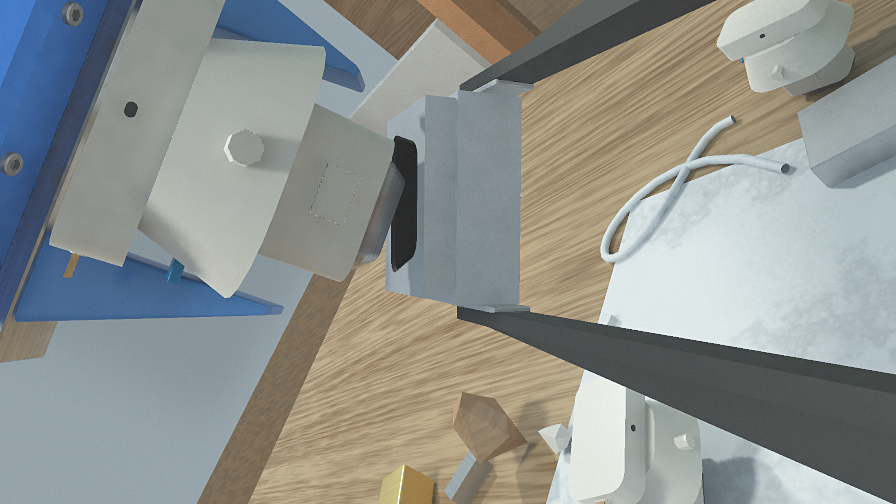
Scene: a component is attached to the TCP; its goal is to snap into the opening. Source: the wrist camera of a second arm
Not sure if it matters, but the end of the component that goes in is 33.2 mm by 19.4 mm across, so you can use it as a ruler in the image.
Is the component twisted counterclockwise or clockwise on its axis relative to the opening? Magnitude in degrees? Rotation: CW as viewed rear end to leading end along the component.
clockwise, 3°

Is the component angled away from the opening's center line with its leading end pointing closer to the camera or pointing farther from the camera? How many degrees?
farther, 5°

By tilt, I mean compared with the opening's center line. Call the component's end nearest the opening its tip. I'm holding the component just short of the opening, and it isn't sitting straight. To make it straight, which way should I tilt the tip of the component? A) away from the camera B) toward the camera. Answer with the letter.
B

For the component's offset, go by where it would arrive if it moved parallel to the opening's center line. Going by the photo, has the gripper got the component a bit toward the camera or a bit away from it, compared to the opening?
A bit toward the camera, 1 mm.

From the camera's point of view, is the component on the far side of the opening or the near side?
The near side

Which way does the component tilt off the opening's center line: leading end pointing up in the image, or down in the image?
down

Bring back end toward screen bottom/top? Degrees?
Toward screen bottom, 19°

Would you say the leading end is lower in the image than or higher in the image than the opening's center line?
lower

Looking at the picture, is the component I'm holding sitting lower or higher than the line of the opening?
lower

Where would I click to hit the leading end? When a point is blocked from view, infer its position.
(380, 218)

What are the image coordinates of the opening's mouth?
(403, 202)

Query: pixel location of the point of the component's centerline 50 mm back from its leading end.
(174, 136)

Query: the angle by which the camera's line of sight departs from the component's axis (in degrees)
71°

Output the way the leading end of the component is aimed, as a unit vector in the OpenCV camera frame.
[0.84, 0.33, 0.43]

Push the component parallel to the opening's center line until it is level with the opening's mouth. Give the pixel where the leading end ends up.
(404, 219)

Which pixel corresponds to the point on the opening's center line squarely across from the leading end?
(379, 201)

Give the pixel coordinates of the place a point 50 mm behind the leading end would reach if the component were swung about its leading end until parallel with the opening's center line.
(160, 212)
